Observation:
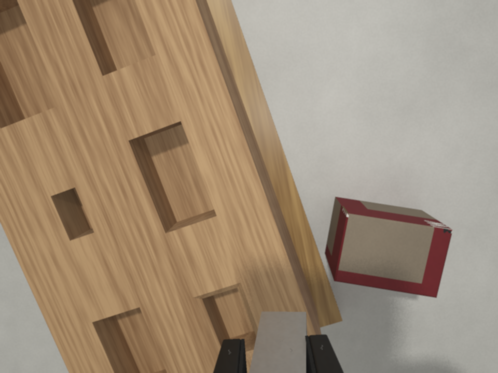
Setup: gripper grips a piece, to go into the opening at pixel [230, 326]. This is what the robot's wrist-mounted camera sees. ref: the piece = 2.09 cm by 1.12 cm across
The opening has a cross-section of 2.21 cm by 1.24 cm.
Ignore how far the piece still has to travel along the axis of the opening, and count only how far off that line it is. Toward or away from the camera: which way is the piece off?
Toward the camera
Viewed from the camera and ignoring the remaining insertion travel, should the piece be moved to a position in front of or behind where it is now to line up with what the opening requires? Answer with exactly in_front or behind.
behind
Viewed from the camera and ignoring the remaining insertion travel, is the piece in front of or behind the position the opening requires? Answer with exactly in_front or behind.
in_front
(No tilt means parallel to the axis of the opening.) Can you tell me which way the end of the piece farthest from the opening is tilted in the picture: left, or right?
Left
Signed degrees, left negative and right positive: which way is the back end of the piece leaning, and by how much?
-3.0°
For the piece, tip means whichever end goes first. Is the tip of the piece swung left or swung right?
It's swung right.
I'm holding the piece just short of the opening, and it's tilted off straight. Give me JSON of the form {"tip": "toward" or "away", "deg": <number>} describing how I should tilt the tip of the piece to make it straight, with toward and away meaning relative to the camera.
{"tip": "away", "deg": 4.3}
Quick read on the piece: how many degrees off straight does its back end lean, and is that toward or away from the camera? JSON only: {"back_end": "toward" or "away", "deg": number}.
{"back_end": "away", "deg": 4.3}
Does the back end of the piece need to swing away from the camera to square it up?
No
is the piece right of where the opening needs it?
yes
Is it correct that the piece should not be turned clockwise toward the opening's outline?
Yes
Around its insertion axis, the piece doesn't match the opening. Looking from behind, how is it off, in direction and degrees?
Clockwise by 16.2°
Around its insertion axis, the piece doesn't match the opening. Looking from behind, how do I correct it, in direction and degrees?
Counter-clockwise by 16.2°
